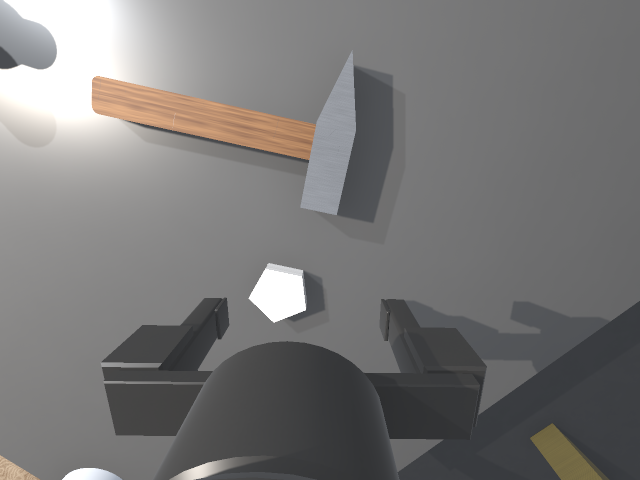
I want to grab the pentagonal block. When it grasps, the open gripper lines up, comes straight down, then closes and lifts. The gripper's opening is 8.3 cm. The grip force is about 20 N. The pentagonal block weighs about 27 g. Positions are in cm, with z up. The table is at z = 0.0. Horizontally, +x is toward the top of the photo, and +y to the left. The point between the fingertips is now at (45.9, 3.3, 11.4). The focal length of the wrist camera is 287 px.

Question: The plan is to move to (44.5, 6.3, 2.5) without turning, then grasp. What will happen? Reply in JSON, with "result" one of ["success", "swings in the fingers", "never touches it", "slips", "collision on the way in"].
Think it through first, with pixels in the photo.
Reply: Open fingertips: (228, 275) and (324, 275)
Their height above the table: 2.5 cm
Way in: clear.
Between the pads: nothing. They close 0.9 cm short of it.
Answer: {"result": "never touches it"}
